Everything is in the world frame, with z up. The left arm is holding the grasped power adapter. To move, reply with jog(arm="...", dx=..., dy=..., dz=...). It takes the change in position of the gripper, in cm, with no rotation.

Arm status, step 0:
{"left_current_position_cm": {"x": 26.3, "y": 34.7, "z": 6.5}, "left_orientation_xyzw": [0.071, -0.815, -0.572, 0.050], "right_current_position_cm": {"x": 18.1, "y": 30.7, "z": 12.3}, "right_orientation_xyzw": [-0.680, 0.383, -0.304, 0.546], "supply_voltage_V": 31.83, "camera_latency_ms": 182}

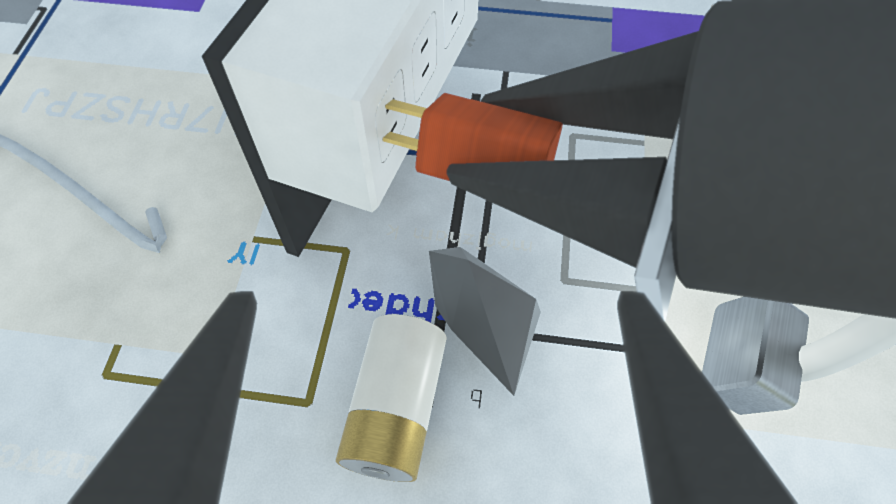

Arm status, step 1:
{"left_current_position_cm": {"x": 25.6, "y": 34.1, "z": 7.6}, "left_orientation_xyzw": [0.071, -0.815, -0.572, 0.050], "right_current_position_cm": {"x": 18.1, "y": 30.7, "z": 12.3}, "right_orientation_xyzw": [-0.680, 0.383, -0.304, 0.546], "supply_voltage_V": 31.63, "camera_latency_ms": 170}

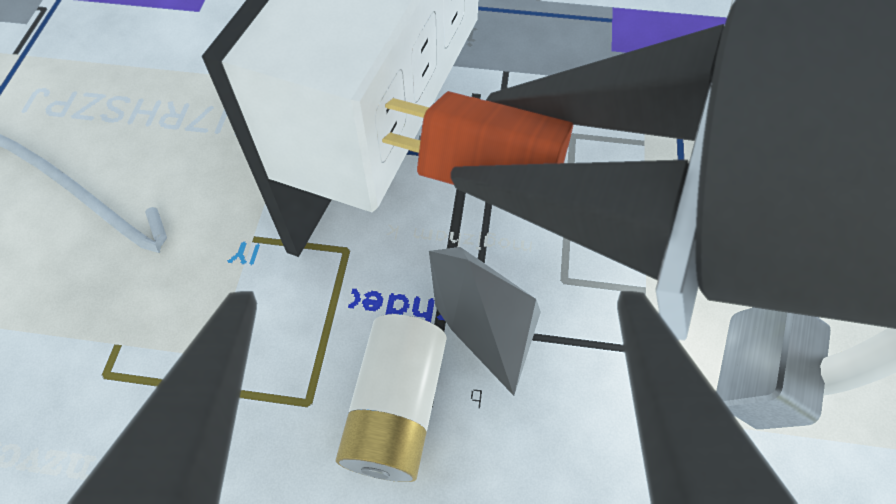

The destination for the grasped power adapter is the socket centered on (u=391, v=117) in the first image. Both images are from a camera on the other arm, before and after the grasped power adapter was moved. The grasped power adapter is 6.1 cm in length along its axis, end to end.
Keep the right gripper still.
jog(arm="right", dx=0.0, dy=0.0, dz=0.0)
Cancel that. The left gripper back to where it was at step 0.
jog(arm="left", dx=0.7, dy=0.6, dz=-1.1)
